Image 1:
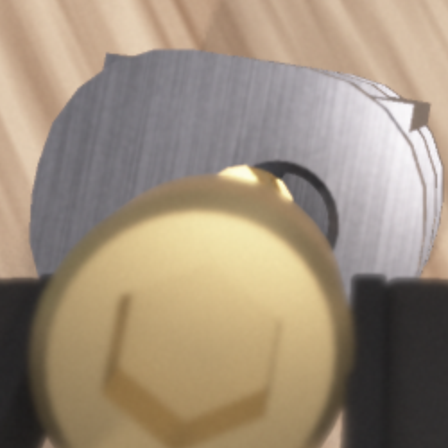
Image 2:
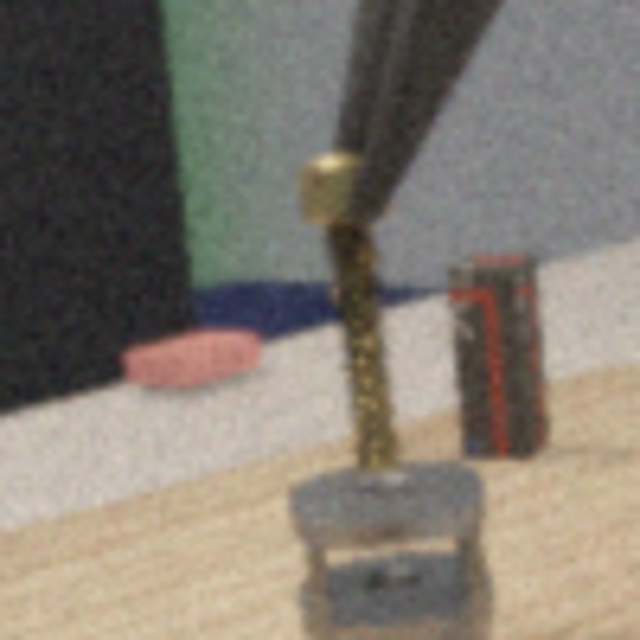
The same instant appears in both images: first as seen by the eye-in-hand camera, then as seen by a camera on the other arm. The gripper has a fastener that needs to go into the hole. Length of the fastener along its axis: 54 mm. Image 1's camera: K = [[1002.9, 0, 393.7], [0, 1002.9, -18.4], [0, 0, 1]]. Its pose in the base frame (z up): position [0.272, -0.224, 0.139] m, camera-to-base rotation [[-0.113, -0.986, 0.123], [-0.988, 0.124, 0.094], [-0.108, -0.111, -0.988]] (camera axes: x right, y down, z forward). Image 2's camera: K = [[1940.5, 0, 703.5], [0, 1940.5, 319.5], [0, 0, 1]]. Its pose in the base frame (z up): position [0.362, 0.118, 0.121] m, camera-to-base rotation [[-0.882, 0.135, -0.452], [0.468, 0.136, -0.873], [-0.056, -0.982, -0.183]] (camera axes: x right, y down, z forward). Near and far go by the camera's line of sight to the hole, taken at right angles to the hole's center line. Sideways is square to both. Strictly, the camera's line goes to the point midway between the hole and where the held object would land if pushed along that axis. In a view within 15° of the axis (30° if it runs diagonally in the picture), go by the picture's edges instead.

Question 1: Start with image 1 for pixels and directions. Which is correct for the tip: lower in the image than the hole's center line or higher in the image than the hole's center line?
higher
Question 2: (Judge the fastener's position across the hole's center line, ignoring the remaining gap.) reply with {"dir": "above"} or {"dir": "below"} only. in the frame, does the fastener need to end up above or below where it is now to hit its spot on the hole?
{"dir": "below"}
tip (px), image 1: (244, 215)
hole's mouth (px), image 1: (277, 224)
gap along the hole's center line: 3 mm
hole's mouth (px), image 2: (384, 482)
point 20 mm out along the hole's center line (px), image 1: (223, 254)
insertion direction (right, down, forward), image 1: [0.11, 0.11, 0.99]
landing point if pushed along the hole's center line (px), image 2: (381, 487)
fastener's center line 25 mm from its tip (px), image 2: (361, 328)
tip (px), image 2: (379, 472)
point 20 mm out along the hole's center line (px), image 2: (374, 370)
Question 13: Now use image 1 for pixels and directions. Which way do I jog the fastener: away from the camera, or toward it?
toward
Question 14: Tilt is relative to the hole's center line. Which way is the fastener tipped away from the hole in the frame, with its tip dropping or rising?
rising
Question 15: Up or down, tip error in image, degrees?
Up 6°
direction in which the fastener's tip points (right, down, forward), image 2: [0.13, 0.99, -0.01]
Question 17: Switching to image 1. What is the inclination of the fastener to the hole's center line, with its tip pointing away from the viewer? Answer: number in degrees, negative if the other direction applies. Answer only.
+11
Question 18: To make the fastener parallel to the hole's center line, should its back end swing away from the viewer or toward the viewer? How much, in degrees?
11° away
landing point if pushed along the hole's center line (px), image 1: (251, 212)
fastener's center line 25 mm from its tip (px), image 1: (229, 256)
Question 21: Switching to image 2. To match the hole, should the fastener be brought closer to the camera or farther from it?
Farther
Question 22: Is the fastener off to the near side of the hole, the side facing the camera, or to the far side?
near
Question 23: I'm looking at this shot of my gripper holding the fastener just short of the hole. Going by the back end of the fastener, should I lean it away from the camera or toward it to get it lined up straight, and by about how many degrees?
Toward the camera, 12°
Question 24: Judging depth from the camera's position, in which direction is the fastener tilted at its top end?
Away from the camera's position
